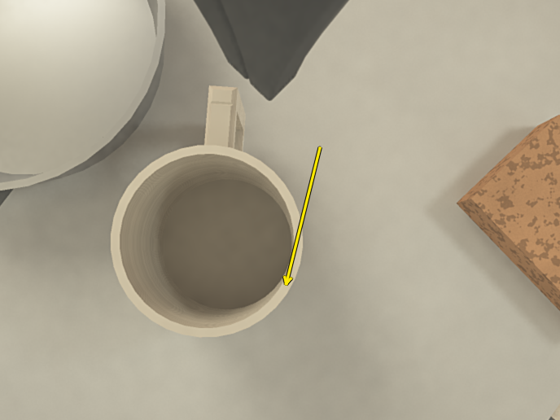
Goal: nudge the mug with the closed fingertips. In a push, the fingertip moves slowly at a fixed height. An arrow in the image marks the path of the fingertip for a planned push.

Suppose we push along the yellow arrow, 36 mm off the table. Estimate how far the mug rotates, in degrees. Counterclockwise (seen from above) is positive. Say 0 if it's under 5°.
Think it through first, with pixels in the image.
The push goes from (319, 147) to (286, 283).
In the image, it goes mostly down.
The center of mass is at (221, 229).
The push's line passes right of the center of mass.
Pushing down, right of the center of mass, turns it clockwise.
Answer: -36
